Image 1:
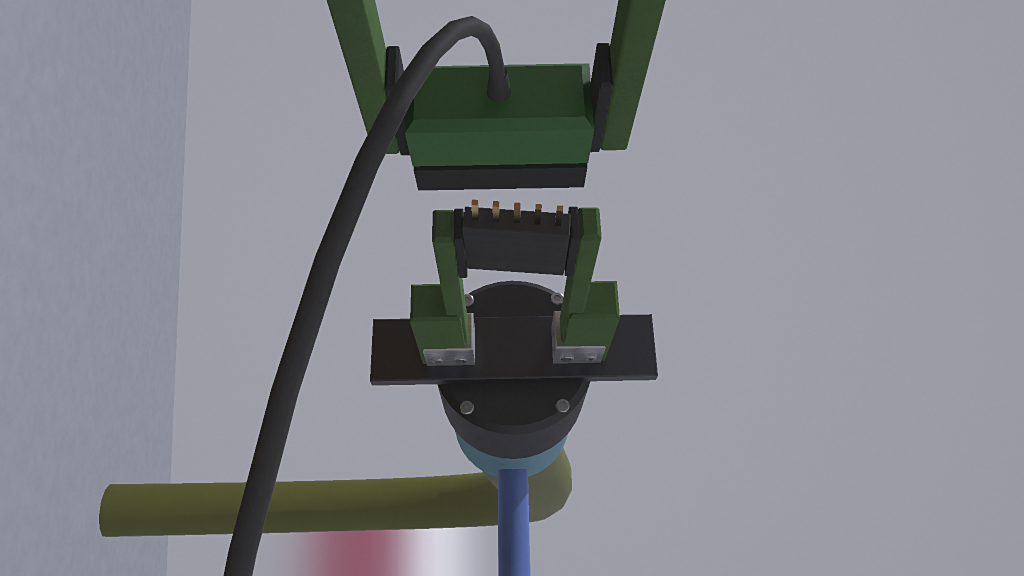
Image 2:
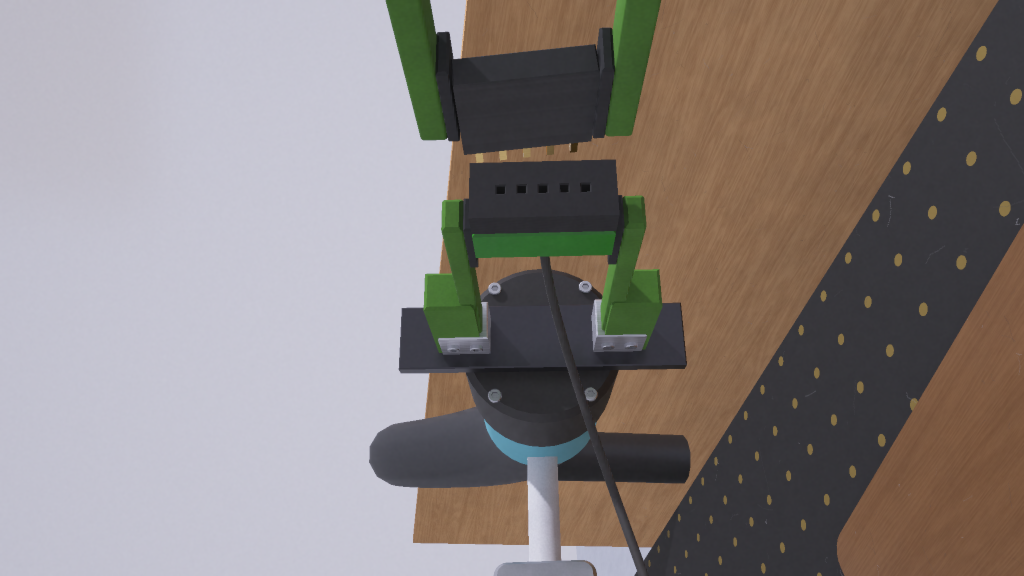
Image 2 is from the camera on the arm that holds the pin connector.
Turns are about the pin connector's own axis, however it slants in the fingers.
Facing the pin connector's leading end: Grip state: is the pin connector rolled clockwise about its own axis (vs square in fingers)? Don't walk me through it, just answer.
yes
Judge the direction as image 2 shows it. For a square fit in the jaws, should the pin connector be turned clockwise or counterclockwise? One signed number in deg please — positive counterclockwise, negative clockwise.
-6
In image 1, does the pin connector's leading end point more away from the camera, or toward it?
toward
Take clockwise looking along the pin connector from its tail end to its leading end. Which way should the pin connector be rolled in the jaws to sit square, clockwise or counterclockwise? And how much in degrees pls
6 degrees clockwise
